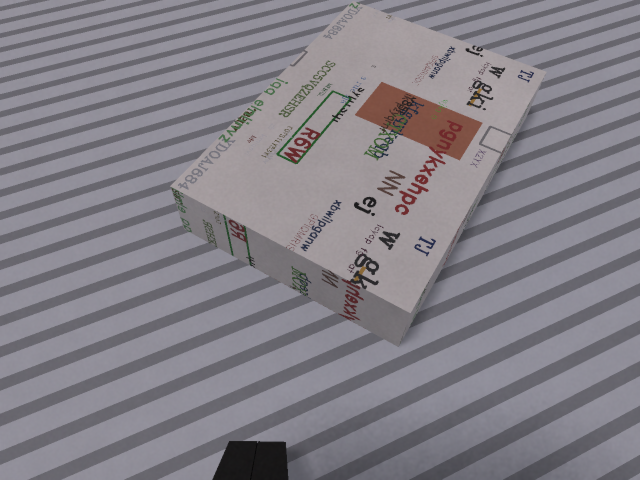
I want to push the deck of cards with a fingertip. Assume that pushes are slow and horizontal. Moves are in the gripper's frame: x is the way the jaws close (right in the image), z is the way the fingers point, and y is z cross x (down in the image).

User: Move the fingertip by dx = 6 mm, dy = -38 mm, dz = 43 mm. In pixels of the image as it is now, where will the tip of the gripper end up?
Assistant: [298, 215]

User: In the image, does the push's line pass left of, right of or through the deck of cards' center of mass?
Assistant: Left of it

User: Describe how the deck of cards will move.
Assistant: It slides, and turns clockwise by about 5° (seen from above).

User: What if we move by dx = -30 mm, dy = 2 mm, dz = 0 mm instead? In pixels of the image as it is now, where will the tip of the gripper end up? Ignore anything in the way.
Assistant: [106, 461]
